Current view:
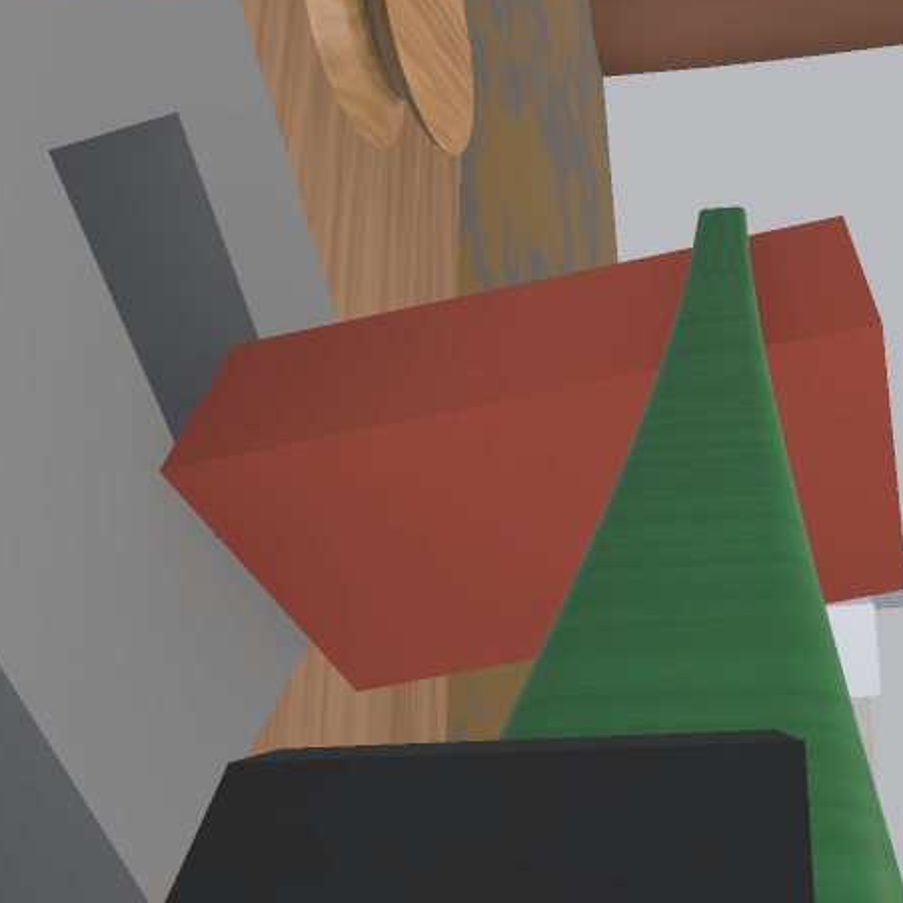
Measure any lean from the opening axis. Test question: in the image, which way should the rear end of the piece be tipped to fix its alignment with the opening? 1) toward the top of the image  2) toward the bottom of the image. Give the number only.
2
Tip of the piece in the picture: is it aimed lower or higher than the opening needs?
lower
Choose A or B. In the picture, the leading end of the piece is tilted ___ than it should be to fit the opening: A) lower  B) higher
A
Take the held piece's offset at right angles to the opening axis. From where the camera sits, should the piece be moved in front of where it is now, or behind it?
in front
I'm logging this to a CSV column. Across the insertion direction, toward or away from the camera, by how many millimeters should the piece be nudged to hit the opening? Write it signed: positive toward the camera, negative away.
10.0
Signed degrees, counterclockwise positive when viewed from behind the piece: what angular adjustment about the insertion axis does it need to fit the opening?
-13
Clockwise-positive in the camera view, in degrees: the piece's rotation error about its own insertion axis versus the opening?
-13°
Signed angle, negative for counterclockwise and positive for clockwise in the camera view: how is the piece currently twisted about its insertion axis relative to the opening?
-13°
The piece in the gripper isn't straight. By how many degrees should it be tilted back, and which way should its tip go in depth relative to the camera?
3°, tip toward the camera
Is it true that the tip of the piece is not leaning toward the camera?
Yes
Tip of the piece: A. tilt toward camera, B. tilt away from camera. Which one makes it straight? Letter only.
A
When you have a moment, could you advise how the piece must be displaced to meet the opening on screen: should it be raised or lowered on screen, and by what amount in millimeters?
Raised, 21.8 mm
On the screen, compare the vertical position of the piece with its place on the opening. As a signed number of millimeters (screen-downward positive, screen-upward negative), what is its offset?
+21.8 mm
